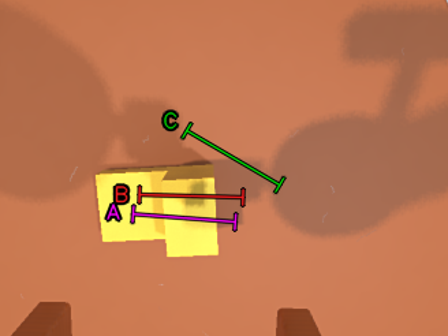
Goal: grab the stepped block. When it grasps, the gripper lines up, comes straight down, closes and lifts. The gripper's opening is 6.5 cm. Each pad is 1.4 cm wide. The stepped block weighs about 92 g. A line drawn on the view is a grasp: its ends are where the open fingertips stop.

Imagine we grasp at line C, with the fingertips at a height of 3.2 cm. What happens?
The fingers miss it, and close on air.
